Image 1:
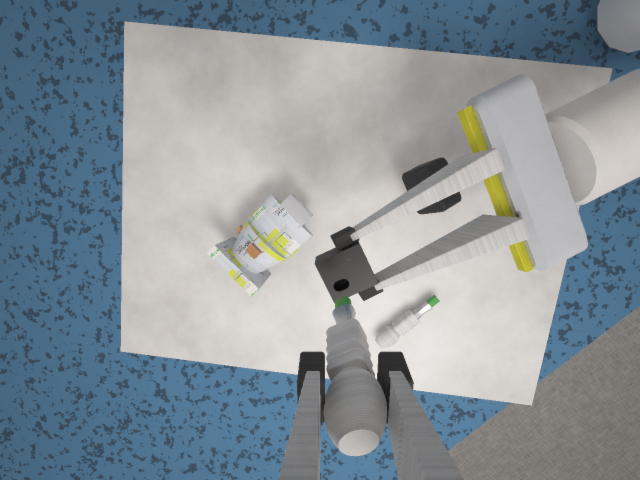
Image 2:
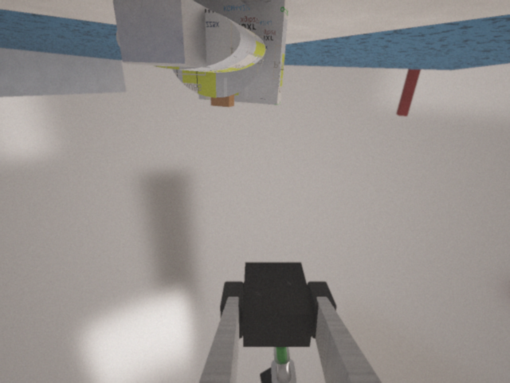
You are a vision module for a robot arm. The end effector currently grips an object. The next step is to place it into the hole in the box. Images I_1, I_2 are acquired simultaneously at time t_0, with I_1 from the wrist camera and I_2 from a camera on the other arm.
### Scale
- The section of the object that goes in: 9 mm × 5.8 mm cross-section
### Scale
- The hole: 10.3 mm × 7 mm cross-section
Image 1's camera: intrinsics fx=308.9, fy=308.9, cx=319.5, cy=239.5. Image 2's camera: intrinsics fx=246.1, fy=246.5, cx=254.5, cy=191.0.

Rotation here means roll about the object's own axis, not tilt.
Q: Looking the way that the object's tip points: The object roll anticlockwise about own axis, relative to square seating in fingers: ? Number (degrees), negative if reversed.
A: 26
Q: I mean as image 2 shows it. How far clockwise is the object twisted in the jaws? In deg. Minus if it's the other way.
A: 26
